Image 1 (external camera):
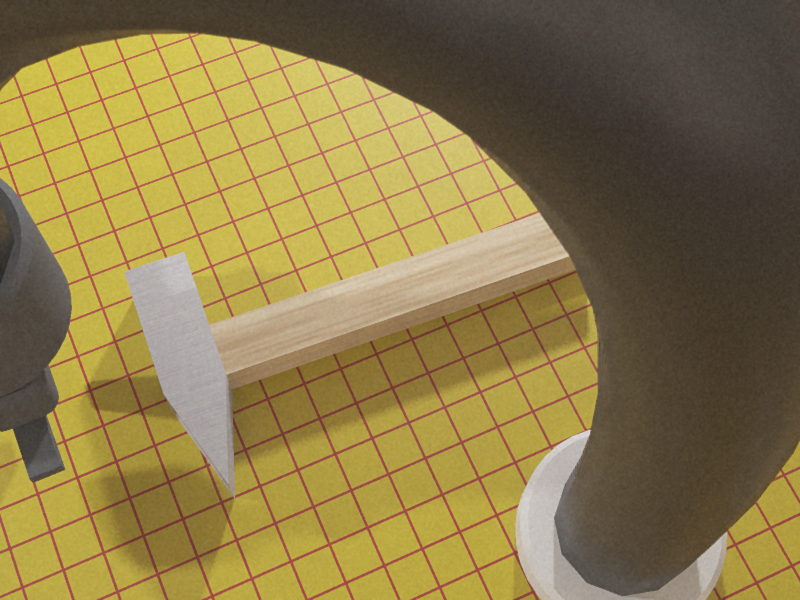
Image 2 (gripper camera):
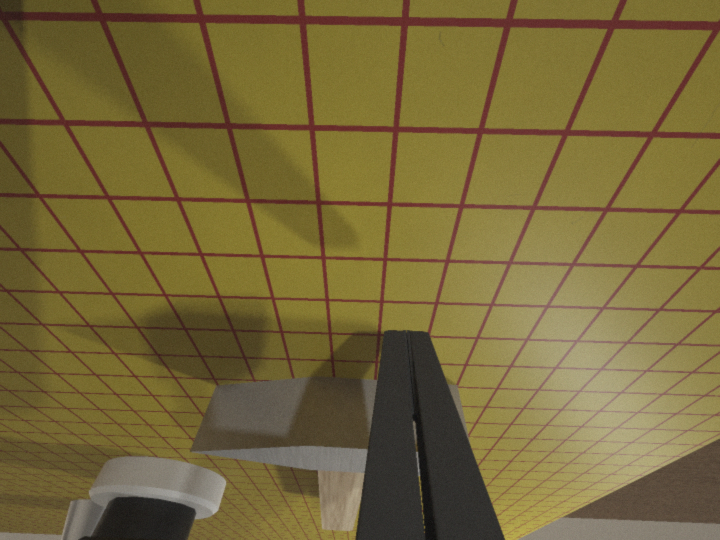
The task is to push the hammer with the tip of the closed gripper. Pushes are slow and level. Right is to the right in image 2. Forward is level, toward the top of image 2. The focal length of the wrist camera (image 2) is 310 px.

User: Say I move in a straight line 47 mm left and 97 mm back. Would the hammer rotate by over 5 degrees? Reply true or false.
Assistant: true
